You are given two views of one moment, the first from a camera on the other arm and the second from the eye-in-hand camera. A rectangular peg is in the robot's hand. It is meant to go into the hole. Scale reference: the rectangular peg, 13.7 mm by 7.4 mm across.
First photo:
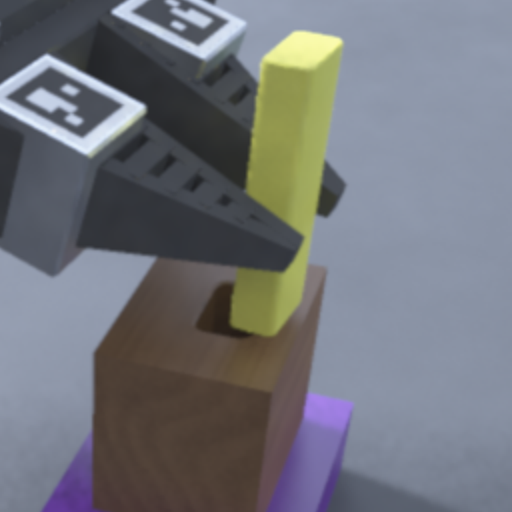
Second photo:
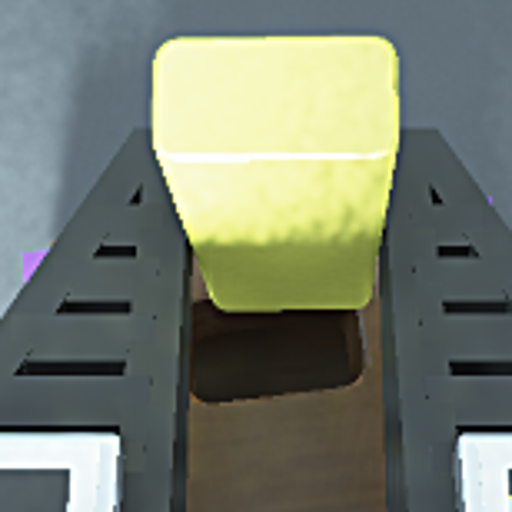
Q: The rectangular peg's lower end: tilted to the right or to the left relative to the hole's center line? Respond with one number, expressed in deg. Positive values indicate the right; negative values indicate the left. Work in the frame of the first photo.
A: -1.0
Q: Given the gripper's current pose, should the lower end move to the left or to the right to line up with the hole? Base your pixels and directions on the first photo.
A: Left
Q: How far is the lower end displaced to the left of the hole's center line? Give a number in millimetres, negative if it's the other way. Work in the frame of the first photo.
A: -5
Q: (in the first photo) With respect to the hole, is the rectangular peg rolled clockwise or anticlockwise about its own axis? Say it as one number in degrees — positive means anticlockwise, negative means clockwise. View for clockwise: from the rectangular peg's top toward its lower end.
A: -7.2
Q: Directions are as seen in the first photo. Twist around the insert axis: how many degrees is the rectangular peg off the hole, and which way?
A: 7.2°, clockwise
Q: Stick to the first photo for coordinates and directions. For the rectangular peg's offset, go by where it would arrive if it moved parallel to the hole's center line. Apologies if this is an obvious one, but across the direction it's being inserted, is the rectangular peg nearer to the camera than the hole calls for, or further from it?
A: nearer
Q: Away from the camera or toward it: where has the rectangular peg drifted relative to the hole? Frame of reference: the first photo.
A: Toward it
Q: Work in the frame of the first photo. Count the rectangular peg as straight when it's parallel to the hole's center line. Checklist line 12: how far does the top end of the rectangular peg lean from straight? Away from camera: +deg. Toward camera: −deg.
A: 1.7°
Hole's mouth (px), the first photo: [233, 308]
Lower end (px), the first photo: [266, 312]
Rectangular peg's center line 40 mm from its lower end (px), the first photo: [303, 51]
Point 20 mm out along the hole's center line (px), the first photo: [244, 192]
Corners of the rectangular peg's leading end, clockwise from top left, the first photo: [260, 287], [303, 299], [272, 339], [227, 326]
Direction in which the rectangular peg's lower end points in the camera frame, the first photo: [-0.02, 0.76, 0.64]
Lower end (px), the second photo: [290, 268]
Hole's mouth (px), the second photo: [271, 342]
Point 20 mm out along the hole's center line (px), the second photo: [271, 292]
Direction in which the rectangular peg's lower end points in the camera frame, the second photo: [0.03, 0.28, 0.96]
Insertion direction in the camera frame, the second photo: [0.00, 0.28, 0.96]
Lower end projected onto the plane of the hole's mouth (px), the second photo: [290, 273]
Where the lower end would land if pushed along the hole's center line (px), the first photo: [264, 323]
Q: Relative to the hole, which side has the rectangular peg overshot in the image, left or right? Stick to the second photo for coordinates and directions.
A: Right
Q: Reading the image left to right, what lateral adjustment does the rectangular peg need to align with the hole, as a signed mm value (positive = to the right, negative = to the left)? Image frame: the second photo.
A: -2 mm
